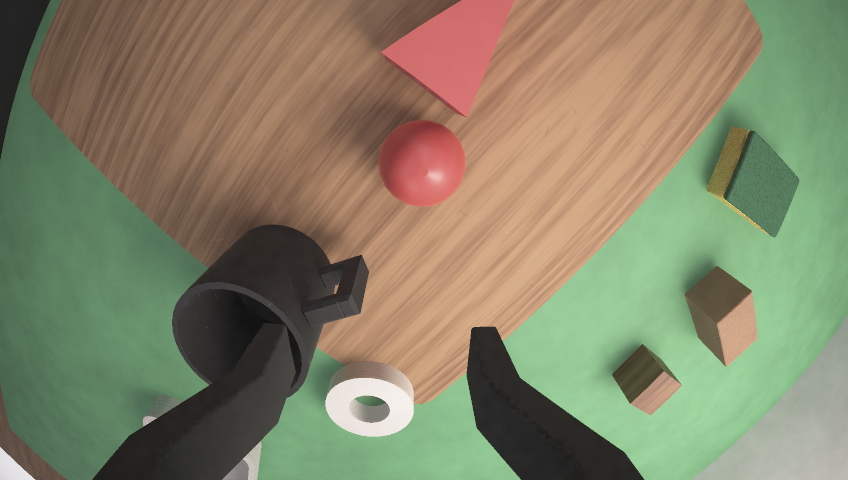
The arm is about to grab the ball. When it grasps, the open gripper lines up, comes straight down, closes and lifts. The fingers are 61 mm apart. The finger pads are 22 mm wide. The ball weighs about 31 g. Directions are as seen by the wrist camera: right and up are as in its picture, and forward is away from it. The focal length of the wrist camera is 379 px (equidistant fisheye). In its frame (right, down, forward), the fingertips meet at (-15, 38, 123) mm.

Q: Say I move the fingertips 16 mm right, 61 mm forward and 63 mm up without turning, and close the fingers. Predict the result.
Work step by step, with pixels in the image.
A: Open fingertips: (363, 188) and (487, 189)
Their height above the table: 43 mm
Way in: clear.
The fingers overlap it by 4 mm from their tips.
They meet a corner or a slope.
That's too steep for friction to hold.
Answer: It slips out of the fingers as they lift.

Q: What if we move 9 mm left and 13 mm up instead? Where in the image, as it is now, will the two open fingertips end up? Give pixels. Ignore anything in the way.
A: (266, 313) and (443, 317)

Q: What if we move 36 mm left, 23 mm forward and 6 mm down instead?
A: (232, 343) and (371, 351)
